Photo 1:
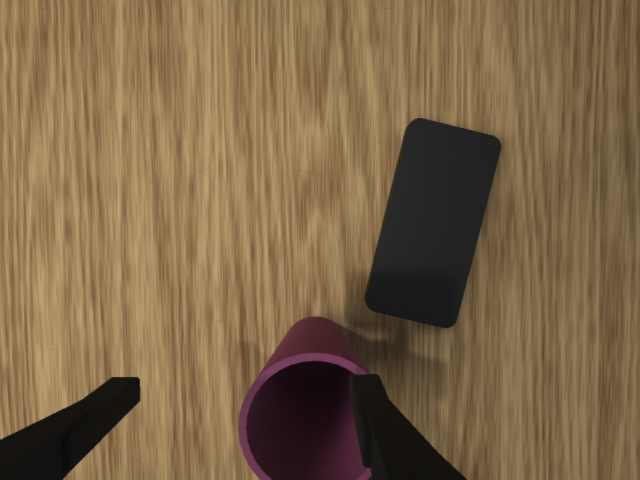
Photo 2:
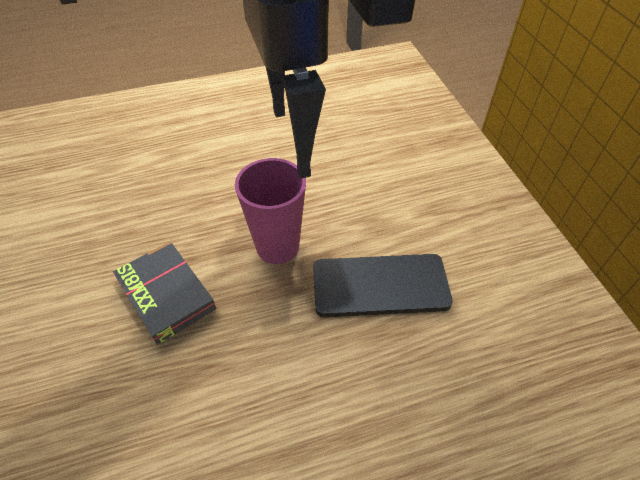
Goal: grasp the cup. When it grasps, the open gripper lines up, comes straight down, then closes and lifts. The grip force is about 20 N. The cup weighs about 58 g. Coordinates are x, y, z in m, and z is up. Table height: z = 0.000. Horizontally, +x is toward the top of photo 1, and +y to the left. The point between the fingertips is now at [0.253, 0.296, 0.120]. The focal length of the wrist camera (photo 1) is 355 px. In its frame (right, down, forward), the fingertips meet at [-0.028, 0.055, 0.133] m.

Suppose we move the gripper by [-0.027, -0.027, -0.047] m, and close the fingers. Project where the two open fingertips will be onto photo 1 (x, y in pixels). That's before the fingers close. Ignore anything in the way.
[240, 398] and [393, 397]

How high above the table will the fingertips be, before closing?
0.073 m

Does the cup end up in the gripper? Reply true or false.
true

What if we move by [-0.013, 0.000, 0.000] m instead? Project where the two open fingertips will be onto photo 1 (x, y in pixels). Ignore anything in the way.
[141, 423] and [349, 420]

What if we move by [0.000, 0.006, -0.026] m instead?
[155, 362] and [330, 360]

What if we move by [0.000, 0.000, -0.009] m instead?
[152, 378] and [347, 376]

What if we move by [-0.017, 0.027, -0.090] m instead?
[169, 349] and [294, 348]

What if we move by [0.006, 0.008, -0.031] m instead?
[156, 345] and [325, 343]

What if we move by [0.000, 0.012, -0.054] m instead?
[168, 341] and [317, 339]

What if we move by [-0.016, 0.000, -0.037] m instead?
[180, 385] and [342, 383]
